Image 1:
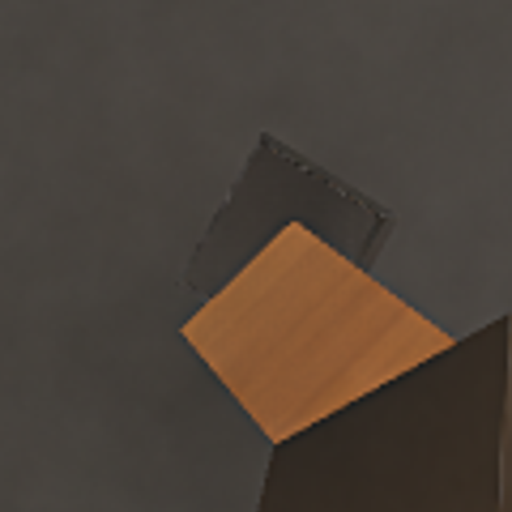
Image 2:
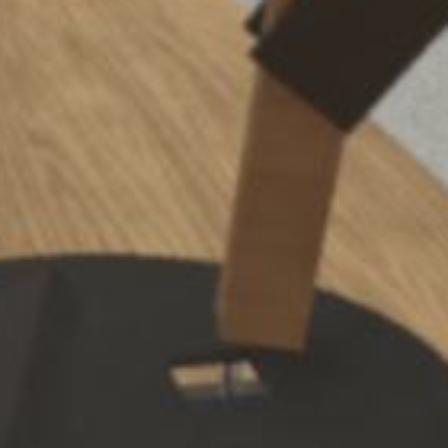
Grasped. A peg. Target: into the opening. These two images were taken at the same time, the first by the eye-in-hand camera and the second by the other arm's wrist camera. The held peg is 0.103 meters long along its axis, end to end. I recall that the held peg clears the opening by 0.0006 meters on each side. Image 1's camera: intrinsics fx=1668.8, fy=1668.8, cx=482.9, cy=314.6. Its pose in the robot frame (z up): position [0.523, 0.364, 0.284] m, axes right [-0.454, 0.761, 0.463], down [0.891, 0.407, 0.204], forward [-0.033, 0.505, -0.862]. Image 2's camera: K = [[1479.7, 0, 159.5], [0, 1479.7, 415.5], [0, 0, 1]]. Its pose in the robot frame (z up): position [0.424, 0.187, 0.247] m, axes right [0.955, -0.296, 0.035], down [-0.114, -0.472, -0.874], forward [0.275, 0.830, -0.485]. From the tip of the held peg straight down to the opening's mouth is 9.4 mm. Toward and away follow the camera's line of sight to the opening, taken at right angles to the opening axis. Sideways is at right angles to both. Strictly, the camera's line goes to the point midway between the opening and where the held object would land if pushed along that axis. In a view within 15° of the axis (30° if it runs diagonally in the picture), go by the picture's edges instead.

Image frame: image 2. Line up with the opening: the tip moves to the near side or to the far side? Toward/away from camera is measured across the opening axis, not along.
Near side
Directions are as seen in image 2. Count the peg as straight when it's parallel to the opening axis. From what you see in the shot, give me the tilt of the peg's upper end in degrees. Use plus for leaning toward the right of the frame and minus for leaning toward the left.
6°
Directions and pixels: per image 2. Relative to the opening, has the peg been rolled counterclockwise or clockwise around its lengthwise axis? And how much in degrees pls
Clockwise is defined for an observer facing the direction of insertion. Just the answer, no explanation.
15 degrees clockwise
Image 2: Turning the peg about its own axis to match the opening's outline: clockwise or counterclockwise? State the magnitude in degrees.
15 degrees counterclockwise
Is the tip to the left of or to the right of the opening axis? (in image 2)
Right
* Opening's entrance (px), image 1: [290, 250]
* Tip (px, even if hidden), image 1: [287, 325]
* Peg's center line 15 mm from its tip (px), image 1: [329, 366]
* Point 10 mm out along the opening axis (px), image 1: [323, 266]
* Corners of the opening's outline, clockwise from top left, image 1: [266, 142], [389, 220], [313, 354], [185, 283]
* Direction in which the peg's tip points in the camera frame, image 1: [-0.39, -0.27, 0.88]
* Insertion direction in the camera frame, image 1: [-0.46, -0.20, 0.86]
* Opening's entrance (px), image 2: [219, 372]
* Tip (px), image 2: [257, 328]
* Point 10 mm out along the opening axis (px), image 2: [222, 328]
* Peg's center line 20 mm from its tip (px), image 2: [274, 237]
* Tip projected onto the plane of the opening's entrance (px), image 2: [254, 369]
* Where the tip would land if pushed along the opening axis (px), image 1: [257, 308]
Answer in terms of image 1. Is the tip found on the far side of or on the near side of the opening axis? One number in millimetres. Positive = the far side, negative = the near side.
-0.2
